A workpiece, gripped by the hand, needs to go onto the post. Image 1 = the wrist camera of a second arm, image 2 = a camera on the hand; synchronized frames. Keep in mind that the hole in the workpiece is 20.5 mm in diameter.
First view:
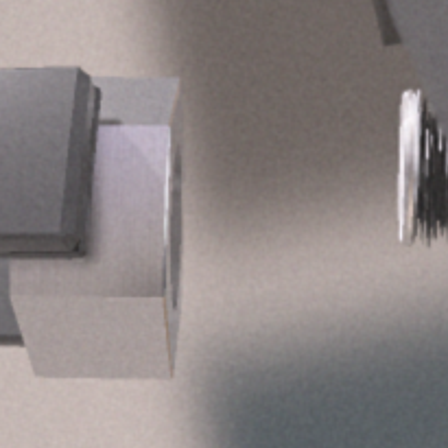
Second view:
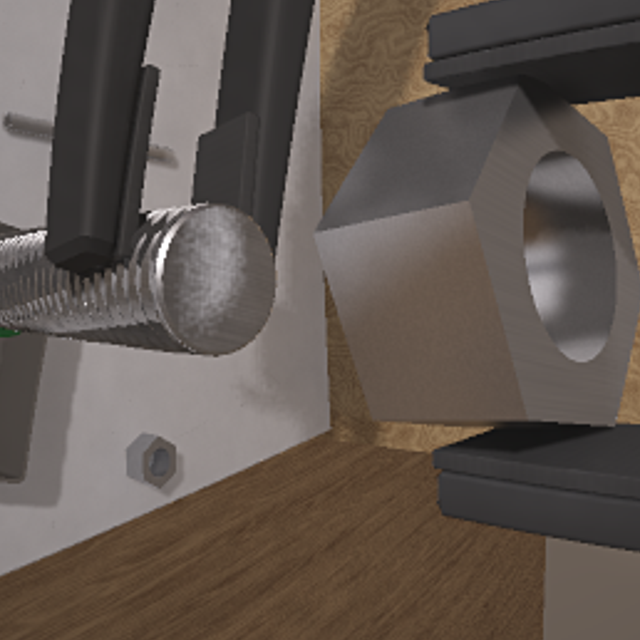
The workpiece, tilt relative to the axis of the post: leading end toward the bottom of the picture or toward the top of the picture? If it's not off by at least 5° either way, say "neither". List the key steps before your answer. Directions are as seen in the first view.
Leading end at (176, 226)
10 mm back along its center line: (94, 225)
If it were straight, that would be at (96, 226)
The difference has a component of 1.6 px toward the top of the picture
At about 8.21 px/mm, that's 1.6 / 8.21 = 0.2 mm
Its back end leans asin(0.2 / 10) = 1° that way, so its leading end points toward the bottom of the picture
Answer: neither
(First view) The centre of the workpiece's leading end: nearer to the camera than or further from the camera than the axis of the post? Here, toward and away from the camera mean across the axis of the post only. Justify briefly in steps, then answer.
The first view: leading end at (176, 226), post at (401, 169)
The second view: leading end at (433, 275), post at (222, 279)
Let g be the gap along the axis, d the offset away from the first view's camera, and s the offset downward in the first view
s ≈ 7.2 mm
In the first view it looks 27.1 mm out along the axis: 1.0 g + 0.03 d = 27.1
In the second view it looks -0.1 mm across the axis (down is positive): 0.94 d + 0.34 s = -0.1
Solving: g = 27.2 mm, d = -2.7 mm
Answer: Nearer
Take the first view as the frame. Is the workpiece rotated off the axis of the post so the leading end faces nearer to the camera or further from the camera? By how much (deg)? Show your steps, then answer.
If it were straight, the workpiece would be seen about 100° from end-on
It's seen about 94° from end-on
Its back end leans 100 - 94 = 6° nearer to the camera, so its leading end points further from the camera
Answer: Further, 6°
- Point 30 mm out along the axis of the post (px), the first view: (158, 168)
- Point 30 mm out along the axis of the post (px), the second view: (408, 277)
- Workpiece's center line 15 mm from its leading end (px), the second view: (557, 258)
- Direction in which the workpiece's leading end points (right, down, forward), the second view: [-0.80, 0.12, 0.58]
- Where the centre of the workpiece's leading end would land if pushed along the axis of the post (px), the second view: (268, 277)
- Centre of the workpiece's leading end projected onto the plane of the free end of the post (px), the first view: (401, 228)
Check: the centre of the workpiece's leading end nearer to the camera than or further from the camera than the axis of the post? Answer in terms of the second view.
Further
